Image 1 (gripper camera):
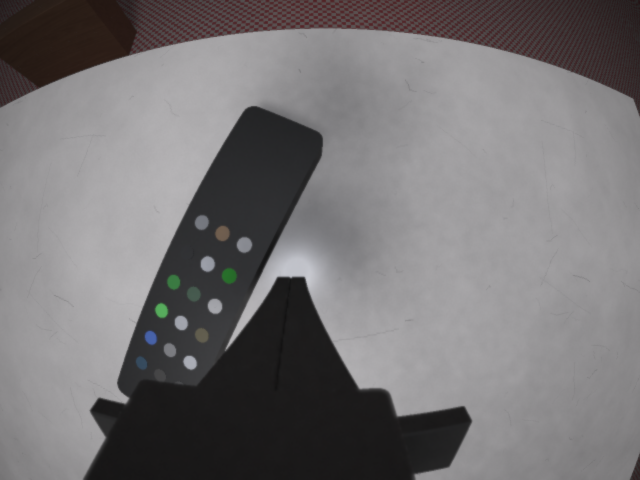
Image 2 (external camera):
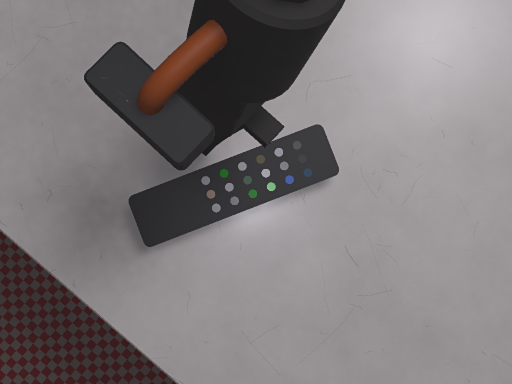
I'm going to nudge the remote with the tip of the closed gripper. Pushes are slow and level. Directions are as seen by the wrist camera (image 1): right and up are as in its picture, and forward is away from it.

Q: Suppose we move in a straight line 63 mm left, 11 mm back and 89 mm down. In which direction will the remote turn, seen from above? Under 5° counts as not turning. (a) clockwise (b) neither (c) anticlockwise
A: b
